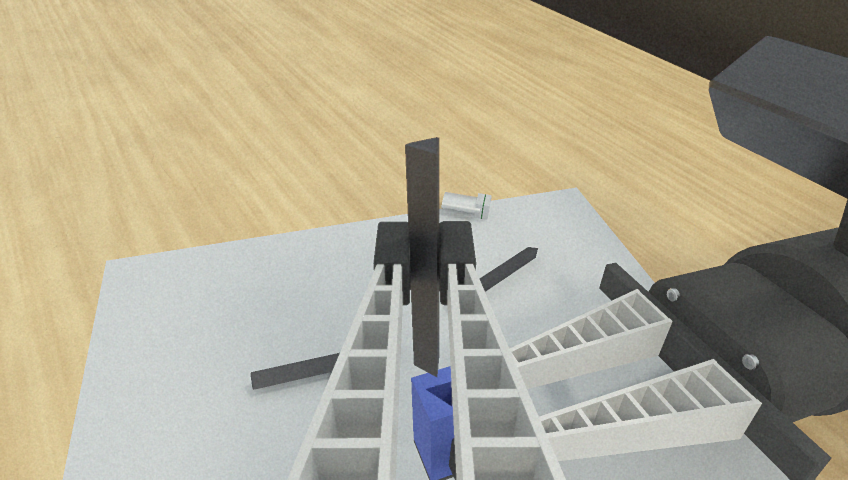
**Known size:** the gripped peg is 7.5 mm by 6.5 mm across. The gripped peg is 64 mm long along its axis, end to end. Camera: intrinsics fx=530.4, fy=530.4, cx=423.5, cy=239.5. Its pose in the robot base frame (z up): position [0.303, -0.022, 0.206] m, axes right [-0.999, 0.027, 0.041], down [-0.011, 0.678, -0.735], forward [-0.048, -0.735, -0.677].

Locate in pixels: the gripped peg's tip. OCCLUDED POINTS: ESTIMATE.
[430, 367]

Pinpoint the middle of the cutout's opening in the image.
[444, 391]

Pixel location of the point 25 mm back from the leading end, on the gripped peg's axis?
[429, 294]

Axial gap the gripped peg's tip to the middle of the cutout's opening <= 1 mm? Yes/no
no

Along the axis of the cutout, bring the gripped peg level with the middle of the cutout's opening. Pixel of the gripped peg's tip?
[430, 395]

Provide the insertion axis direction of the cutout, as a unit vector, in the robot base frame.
[-0.05, 0.13, -0.99]

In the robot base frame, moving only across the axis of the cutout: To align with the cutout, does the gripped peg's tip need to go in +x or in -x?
-x

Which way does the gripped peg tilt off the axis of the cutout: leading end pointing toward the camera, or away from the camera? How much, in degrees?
0 degrees

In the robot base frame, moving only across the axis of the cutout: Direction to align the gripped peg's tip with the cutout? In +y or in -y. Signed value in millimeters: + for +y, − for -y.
-1

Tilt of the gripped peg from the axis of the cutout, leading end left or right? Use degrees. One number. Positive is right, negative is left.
0

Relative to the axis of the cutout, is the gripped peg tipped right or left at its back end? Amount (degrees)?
0 degrees

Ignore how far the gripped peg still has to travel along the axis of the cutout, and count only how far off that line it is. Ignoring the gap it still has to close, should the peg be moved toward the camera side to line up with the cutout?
No

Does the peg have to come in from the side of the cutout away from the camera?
No

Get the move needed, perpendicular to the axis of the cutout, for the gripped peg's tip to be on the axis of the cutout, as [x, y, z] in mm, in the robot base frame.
[-3.9, -1.1, 0.0]

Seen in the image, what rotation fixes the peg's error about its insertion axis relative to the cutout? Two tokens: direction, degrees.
clockwise 4

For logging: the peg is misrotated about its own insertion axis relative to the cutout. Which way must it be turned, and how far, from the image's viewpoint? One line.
clockwise 4 degrees

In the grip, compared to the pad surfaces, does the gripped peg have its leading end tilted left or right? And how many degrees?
1 degree right

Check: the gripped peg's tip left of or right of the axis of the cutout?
left
